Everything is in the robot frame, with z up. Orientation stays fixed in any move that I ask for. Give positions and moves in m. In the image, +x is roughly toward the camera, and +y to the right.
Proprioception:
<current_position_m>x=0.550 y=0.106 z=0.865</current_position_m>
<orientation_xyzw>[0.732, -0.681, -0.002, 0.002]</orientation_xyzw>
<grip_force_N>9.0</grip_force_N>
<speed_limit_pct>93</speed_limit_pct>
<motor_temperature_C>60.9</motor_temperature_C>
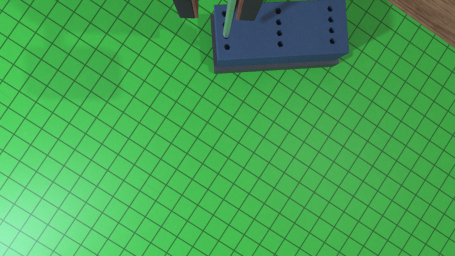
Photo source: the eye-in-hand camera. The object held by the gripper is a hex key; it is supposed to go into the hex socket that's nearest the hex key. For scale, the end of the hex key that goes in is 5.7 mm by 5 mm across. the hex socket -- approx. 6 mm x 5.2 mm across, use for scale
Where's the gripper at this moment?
x=0.550 y=0.106 z=0.865
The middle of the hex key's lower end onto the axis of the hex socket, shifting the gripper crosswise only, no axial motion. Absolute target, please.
x=0.553 y=0.108 z=0.865
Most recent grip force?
9.0 N
